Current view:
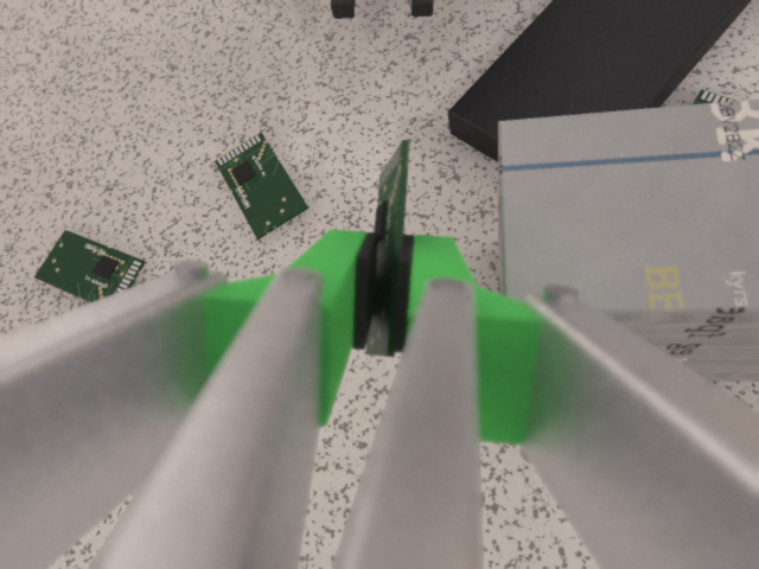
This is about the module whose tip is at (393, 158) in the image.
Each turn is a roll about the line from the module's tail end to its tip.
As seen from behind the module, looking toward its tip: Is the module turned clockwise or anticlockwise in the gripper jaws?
clockwise
